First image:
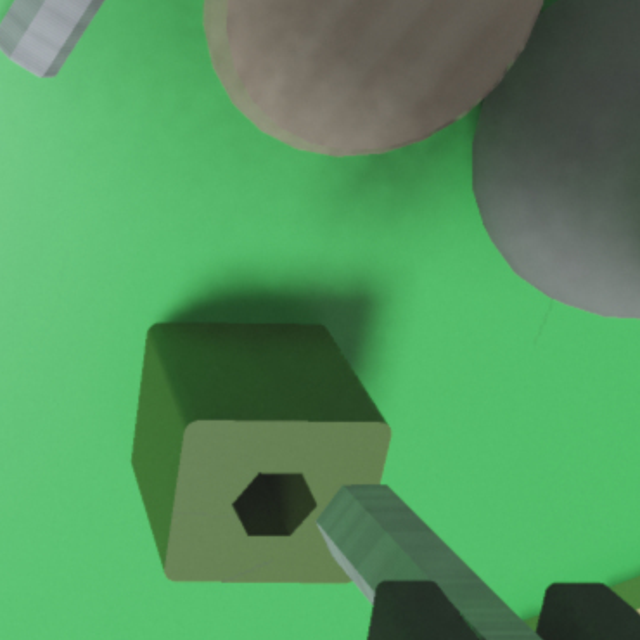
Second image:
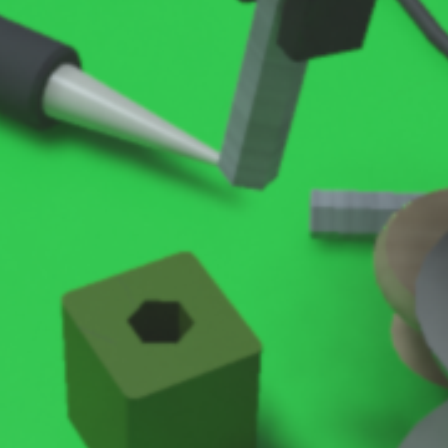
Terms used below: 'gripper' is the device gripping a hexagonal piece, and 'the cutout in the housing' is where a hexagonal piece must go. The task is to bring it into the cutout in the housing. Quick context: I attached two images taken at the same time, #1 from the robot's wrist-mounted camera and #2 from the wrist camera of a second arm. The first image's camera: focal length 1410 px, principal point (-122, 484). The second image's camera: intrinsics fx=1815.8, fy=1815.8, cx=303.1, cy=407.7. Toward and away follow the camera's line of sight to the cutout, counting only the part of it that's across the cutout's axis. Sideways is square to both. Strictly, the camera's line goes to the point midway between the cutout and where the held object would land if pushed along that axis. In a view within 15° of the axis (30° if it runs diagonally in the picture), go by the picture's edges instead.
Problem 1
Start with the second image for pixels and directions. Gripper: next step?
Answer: Tilt the hexagonal piece's rear end 9 deg left and 3 deg to the near side, pivoting on its leading end. Move the hexagonal piece 11.7 mm left and 6.2 mm to the near side. Then slide it straight in.

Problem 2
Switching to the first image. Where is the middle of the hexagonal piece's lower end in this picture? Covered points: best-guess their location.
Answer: (358, 518)

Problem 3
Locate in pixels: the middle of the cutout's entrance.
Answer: (274, 504)

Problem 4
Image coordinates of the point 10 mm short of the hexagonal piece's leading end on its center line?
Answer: (396, 562)

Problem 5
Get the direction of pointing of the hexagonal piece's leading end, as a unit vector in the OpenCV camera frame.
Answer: [-0.04, -0.37, 0.93]

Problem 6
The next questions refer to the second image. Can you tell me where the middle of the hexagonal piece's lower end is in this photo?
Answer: (246, 173)

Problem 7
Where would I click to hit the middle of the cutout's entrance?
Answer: (160, 321)

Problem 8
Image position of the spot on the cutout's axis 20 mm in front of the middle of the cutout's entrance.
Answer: (160, 221)

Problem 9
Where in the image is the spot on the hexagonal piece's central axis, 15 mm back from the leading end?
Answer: (269, 86)

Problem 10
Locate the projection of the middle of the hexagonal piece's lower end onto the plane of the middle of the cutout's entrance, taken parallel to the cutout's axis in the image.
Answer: (241, 293)

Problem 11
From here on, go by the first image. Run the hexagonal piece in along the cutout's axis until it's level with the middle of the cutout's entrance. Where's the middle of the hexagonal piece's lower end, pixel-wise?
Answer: (296, 404)

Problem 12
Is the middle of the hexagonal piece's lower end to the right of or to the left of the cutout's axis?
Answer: Right

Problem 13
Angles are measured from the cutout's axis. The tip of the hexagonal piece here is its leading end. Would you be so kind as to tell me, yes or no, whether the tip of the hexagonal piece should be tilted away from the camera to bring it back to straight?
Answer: No

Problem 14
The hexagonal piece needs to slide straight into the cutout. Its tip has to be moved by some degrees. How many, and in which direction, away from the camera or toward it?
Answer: 7 degrees, toward the camera.
